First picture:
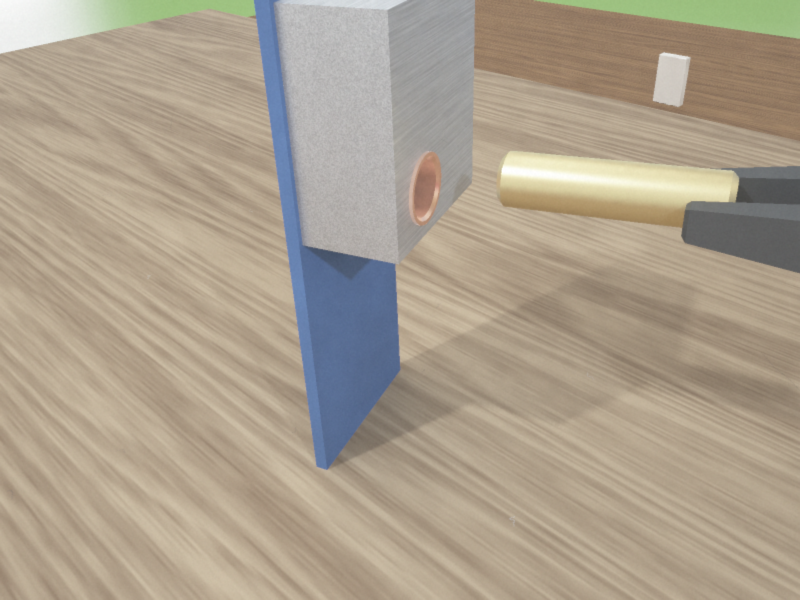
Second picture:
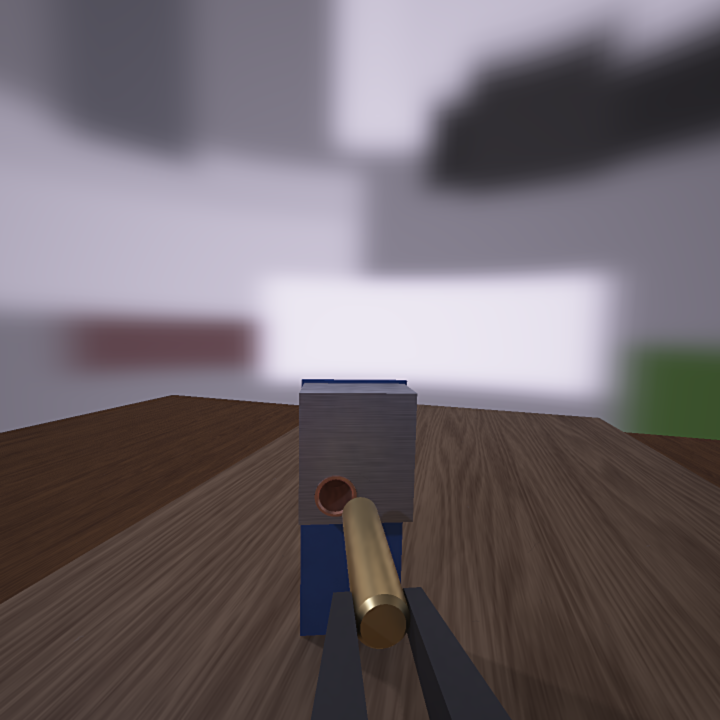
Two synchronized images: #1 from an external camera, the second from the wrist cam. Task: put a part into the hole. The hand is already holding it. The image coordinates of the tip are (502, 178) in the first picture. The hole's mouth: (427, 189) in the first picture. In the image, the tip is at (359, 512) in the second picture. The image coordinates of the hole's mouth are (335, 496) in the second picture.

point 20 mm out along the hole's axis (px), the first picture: (480, 197)
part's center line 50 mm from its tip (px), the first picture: (649, 193)
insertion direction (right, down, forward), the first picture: [-0.91, -0.20, 0.37]
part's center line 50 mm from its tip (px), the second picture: (372, 573)
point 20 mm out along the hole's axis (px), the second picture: (336, 513)
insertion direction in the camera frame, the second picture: [-0.08, -0.09, 0.99]
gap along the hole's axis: 24 mm
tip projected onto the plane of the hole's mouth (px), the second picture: (356, 492)
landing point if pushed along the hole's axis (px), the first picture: (441, 169)
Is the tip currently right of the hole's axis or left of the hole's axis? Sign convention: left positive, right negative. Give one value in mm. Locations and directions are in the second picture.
-13
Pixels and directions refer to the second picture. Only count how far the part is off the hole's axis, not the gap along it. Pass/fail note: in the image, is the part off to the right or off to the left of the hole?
Off to the right
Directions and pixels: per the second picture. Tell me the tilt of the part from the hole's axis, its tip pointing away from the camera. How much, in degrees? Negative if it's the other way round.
+2
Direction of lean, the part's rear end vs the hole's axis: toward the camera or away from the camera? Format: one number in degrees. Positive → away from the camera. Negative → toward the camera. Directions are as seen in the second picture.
-2
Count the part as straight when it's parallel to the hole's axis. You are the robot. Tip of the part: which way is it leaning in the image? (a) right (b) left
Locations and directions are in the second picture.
b
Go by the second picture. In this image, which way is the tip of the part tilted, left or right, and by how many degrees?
Left, 2 degrees
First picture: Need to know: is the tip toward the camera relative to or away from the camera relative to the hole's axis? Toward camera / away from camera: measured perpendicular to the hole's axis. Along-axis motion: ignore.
away
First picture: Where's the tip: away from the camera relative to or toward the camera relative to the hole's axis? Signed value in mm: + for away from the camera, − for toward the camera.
+11
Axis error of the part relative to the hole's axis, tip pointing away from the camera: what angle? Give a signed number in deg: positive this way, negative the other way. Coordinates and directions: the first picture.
-1
